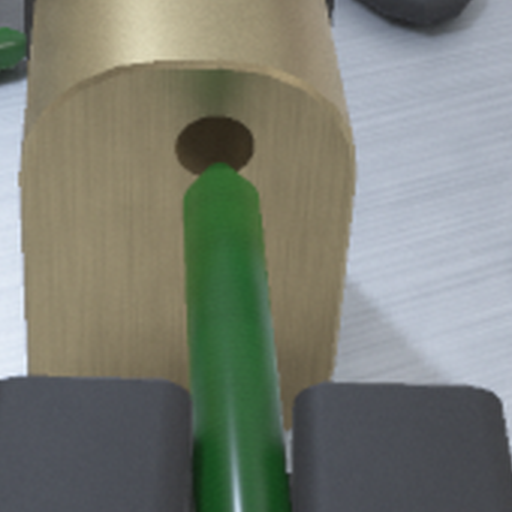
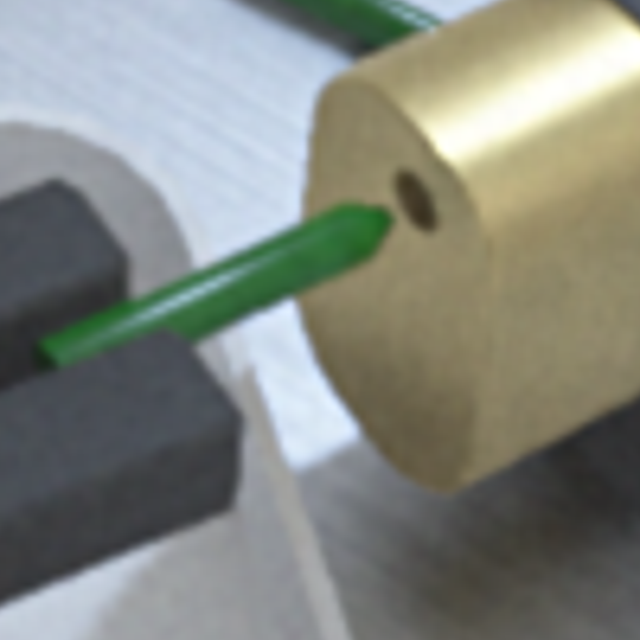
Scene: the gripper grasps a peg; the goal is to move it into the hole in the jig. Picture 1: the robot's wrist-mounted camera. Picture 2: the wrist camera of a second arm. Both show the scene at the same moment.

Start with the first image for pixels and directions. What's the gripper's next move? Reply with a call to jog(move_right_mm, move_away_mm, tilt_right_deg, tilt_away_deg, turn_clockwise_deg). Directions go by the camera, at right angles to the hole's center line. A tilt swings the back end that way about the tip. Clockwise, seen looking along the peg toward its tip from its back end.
jog(-0.2, 0.0, 0, 1, 0)
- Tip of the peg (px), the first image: (219, 172)
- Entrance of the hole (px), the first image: (214, 147)
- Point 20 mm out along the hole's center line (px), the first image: (228, 322)
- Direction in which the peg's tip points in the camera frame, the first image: [-0.06, -0.51, 0.86]
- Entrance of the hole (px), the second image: (415, 201)
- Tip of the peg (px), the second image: (388, 216)
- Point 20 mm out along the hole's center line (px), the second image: (241, 286)
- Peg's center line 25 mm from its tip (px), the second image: (167, 320)
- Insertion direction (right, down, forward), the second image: [0.87, -0.36, 0.33]
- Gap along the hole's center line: 3 mm
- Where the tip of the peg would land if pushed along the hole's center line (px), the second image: (416, 202)
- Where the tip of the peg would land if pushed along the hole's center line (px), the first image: (217, 147)
